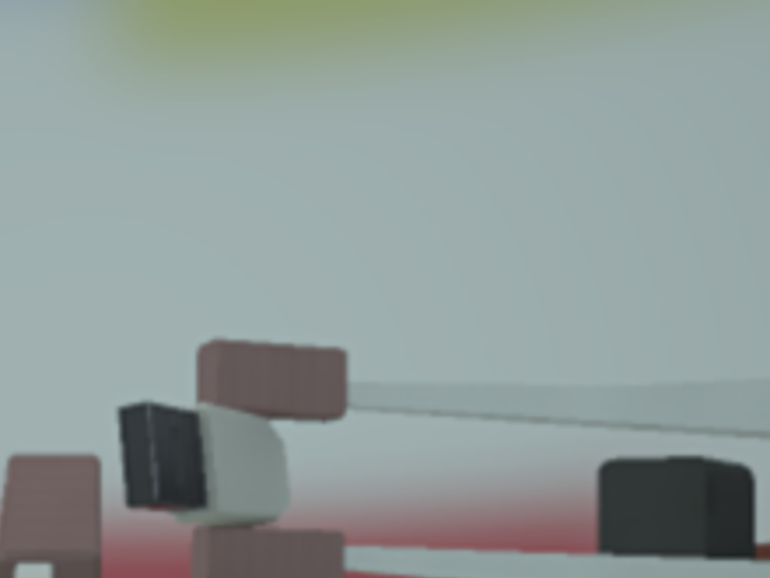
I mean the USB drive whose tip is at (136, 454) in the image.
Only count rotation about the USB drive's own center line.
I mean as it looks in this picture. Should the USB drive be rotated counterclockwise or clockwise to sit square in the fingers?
clockwise
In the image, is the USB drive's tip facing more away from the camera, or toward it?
toward
